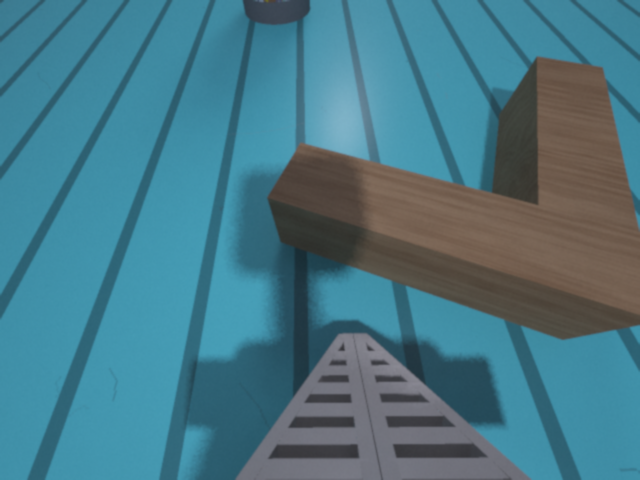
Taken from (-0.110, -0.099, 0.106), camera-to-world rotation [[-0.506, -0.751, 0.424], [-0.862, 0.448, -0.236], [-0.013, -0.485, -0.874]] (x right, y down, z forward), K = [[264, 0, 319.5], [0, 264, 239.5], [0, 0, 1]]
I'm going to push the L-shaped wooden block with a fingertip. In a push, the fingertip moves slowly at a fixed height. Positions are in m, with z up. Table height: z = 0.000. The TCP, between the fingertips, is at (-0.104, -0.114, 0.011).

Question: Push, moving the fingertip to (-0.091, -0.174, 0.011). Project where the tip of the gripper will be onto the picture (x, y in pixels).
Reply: (456, 233)

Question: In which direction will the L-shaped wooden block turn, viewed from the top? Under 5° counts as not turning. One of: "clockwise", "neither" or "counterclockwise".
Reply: neither

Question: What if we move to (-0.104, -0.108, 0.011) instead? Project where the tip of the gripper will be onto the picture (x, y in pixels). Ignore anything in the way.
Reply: (338, 349)

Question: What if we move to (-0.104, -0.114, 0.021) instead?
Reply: (355, 335)

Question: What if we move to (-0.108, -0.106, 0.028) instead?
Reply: (341, 362)
